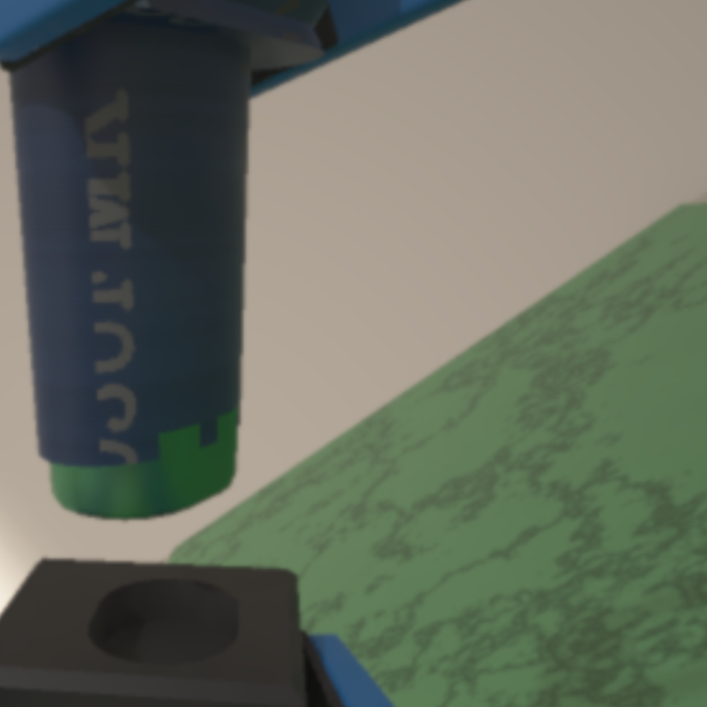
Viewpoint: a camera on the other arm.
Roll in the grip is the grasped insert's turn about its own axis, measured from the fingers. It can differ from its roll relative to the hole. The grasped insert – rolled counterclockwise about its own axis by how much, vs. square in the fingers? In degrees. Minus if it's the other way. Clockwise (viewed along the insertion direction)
-27
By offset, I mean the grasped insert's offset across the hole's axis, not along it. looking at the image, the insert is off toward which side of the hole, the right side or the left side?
the left side
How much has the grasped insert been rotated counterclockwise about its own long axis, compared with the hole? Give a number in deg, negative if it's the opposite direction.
-30
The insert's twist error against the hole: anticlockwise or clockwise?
The twist error is clockwise.
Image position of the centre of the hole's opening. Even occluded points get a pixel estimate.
[166, 616]
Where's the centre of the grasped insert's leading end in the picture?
[146, 487]
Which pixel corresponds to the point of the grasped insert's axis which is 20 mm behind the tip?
[142, 326]
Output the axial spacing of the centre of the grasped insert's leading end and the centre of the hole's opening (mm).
18
